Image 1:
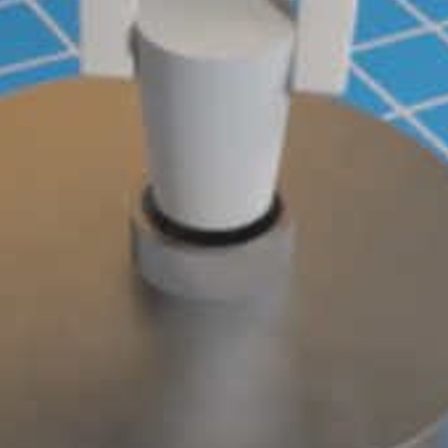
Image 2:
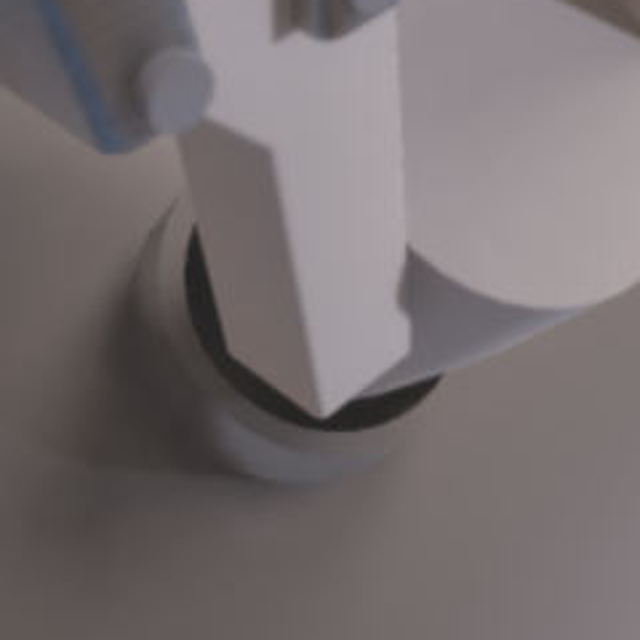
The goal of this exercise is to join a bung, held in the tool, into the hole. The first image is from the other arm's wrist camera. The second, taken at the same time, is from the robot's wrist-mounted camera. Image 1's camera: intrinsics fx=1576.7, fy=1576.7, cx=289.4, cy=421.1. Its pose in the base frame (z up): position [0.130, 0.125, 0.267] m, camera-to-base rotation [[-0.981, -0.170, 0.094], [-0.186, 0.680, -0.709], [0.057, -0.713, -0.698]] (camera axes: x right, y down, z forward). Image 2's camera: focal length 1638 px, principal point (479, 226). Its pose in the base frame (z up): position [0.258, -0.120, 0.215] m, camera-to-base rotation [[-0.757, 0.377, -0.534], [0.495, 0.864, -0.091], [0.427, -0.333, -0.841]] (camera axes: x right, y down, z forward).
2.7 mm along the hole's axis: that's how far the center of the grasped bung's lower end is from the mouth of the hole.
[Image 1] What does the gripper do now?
It's lined up and straight, so slide it straight in.
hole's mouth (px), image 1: (212, 203)
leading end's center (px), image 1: (212, 192)
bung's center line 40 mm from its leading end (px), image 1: (216, 22)
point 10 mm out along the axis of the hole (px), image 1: (213, 164)
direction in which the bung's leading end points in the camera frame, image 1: [-0.05, 0.71, 0.70]
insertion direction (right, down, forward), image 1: [-0.06, 0.71, 0.70]
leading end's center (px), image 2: (336, 277)
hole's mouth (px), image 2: (328, 287)
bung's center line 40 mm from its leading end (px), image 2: (517, 124)
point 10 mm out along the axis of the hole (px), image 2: (365, 255)
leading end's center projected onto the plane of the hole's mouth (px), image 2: (327, 285)
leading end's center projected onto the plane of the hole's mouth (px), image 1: (212, 203)
